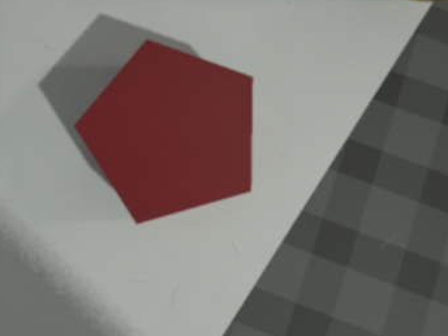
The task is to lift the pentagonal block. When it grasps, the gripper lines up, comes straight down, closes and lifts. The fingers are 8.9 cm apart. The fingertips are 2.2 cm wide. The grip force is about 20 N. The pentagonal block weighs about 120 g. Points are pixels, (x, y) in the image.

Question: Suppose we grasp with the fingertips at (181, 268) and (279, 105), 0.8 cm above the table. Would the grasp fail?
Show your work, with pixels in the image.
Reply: Way in: clear.
The fingers overlap it by 2.7 cm from their tips.
They meet a corner or a slope.
That's too steep for friction to hold.
Answer: Yes.
